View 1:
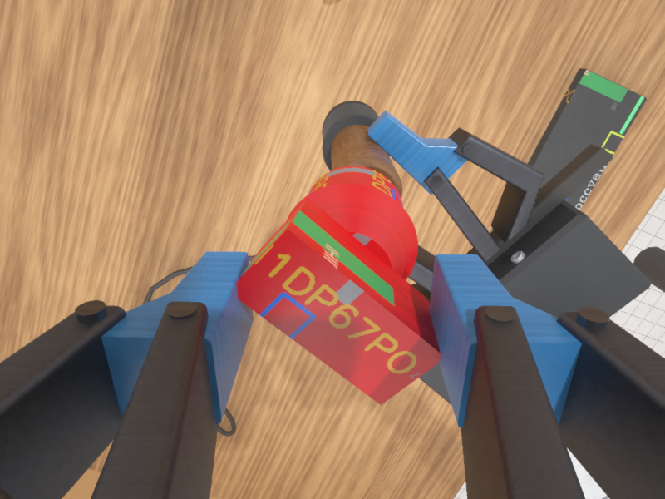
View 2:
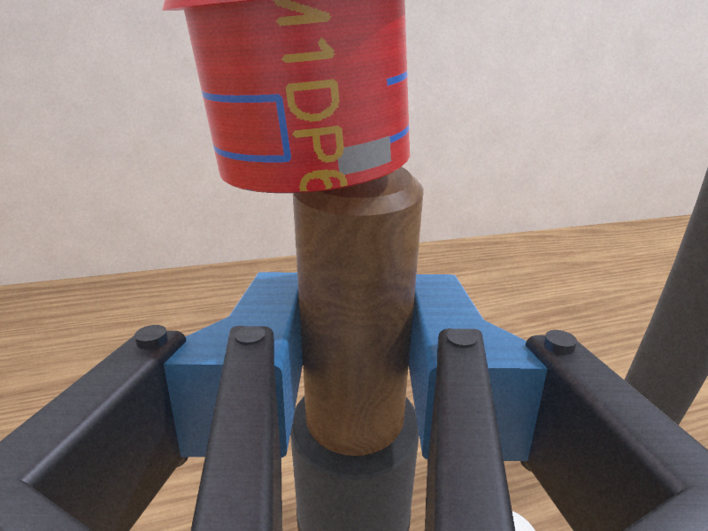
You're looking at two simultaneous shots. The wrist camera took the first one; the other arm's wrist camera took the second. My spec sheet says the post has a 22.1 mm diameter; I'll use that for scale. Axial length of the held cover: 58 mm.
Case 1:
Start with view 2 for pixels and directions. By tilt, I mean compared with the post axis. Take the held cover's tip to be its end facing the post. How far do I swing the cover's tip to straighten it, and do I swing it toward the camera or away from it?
3.7°, away from the camera
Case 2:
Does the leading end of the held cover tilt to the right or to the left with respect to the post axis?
right
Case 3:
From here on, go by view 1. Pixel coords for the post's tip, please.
(368, 195)
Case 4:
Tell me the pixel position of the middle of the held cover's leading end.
(353, 213)
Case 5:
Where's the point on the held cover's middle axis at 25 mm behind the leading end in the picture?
(348, 250)
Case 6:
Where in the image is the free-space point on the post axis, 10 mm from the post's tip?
(371, 206)
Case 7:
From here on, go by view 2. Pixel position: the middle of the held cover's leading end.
(315, 161)
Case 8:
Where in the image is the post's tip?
(358, 176)
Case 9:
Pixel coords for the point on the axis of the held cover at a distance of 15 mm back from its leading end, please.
(303, 63)
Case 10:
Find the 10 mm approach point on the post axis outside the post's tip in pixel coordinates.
(358, 115)
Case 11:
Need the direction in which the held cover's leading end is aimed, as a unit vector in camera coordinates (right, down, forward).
[0.08, 0.88, 0.46]
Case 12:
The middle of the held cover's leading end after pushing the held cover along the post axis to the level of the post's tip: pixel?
(316, 175)
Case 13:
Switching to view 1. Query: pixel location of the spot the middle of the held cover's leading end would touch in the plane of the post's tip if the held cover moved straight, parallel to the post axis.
(353, 210)
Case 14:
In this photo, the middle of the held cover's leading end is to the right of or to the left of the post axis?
left
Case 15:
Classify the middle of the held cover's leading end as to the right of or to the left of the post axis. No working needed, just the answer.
left
